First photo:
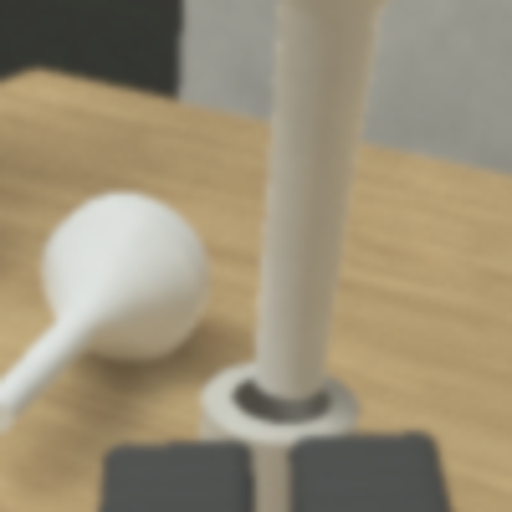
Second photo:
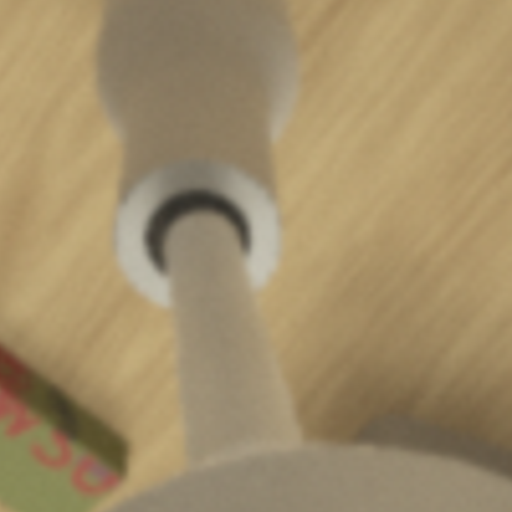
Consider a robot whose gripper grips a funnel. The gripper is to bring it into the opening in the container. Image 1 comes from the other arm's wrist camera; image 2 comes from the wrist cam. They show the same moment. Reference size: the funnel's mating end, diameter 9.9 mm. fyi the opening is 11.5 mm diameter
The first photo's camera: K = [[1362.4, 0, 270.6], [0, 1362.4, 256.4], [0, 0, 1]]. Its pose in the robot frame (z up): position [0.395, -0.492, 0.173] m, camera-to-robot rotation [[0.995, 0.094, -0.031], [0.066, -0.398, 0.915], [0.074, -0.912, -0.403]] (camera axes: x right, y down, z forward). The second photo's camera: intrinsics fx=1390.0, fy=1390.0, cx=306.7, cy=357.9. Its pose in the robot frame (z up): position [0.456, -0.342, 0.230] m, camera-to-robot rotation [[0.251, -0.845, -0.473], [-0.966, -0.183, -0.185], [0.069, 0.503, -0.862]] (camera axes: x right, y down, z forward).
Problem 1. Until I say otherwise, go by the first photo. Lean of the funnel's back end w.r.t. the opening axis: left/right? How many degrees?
Right, 1.1°
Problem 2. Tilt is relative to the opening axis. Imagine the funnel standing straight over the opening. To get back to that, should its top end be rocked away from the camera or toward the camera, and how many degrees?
Away from the camera, 4.8 degrees.
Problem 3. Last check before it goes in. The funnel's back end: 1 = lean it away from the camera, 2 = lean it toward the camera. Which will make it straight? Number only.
1
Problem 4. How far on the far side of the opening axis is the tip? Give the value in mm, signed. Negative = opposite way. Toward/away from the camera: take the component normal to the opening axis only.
0
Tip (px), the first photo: (288, 378)
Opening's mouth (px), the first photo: (281, 398)
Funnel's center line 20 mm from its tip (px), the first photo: (306, 222)
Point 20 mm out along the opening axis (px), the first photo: (295, 238)
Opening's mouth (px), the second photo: (198, 239)
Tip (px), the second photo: (202, 246)
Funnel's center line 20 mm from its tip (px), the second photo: (221, 339)
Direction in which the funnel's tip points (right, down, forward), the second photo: [-0.15, -0.50, 0.85]
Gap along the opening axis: 3 mm
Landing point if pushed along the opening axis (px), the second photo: (201, 235)
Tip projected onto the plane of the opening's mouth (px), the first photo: (286, 400)
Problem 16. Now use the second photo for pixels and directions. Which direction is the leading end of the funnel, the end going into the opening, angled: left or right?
left
